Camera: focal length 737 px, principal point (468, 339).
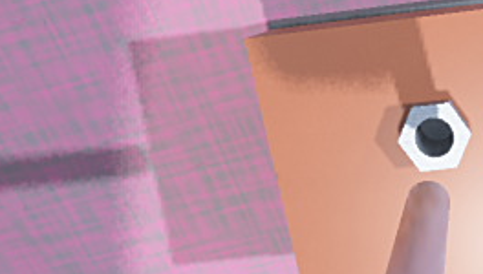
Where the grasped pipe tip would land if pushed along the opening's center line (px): (434, 164)
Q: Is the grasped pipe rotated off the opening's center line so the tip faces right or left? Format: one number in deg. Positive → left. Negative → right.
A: 0
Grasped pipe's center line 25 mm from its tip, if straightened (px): (423, 233)
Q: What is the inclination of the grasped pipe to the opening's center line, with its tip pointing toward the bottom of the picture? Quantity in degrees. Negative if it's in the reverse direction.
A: 1
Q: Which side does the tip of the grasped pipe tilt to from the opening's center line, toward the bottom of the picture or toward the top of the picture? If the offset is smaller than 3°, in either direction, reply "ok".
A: ok
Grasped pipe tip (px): (428, 202)
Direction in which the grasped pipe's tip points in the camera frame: [0.00, -0.44, 0.90]
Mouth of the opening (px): (434, 137)
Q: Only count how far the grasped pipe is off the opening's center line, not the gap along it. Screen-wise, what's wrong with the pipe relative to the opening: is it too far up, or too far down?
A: It's too far down on the screen.
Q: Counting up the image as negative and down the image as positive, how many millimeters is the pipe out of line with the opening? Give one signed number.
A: +8.1 mm
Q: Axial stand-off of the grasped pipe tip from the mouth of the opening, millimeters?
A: Unclear when looking along the axis: about 38 to 62 mm. A side view would help.
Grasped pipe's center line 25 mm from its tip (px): (422, 232)
